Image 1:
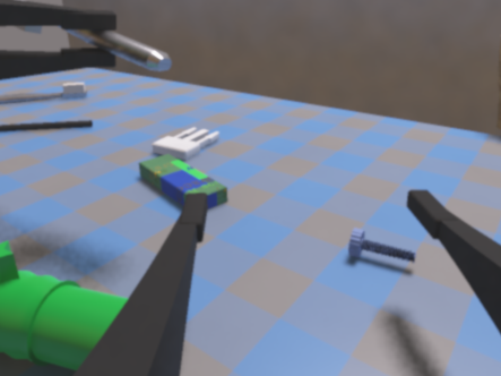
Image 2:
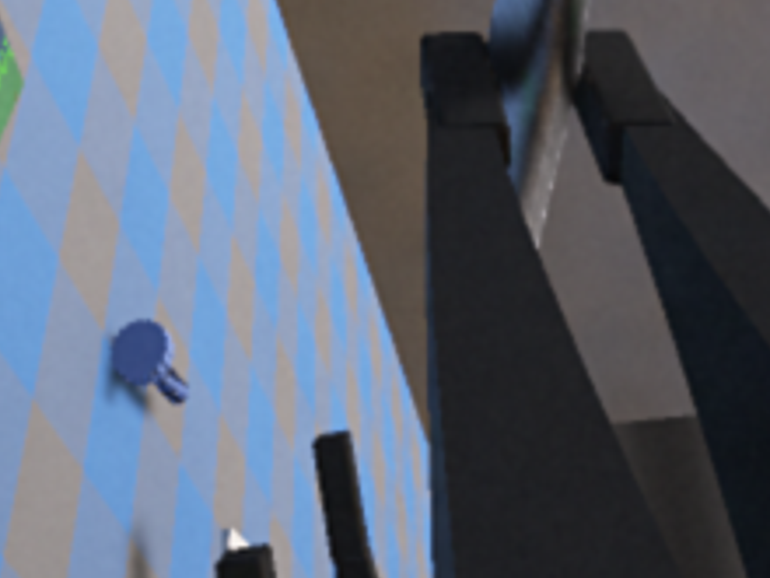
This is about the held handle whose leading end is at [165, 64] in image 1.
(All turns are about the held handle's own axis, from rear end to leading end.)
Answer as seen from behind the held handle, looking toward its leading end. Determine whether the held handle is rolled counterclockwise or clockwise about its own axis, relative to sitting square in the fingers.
Counterclockwise
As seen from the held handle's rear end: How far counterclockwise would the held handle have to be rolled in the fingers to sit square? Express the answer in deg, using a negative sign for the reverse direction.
-15
